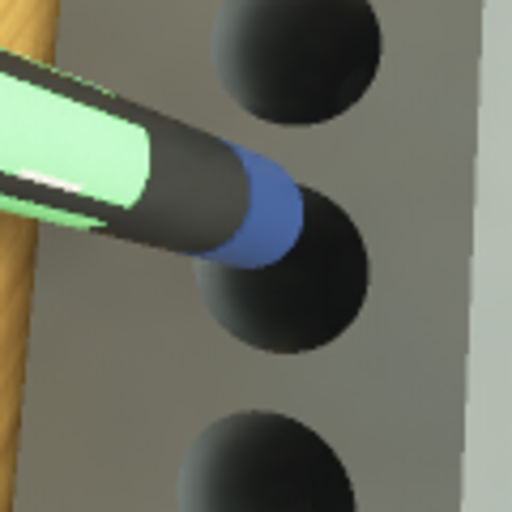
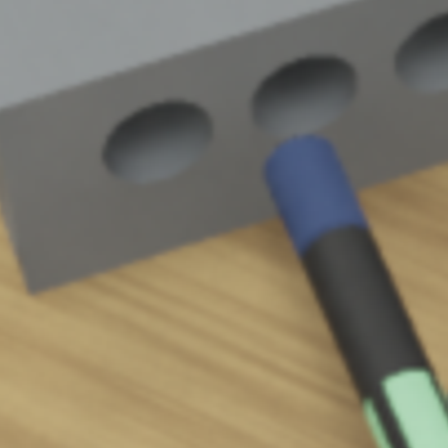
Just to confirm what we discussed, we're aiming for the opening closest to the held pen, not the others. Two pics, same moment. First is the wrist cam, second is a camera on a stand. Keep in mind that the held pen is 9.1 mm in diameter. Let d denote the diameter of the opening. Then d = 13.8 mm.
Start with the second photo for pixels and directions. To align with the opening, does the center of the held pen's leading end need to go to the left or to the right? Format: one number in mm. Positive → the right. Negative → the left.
3.6
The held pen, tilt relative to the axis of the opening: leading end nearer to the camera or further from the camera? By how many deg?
nearer, 0.3°
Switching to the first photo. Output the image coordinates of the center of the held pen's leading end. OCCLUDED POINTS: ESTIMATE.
[247, 211]
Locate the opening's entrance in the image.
[279, 266]
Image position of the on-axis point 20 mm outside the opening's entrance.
[204, 241]
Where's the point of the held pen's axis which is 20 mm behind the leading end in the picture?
[164, 183]
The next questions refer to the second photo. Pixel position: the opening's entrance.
[304, 96]
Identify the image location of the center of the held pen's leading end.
[296, 156]
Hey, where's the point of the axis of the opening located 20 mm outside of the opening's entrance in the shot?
[357, 222]
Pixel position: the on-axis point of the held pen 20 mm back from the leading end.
[353, 285]
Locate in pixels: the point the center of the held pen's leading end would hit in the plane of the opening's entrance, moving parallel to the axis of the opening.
[276, 108]
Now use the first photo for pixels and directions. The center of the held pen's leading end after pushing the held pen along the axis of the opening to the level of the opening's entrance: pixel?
[274, 221]
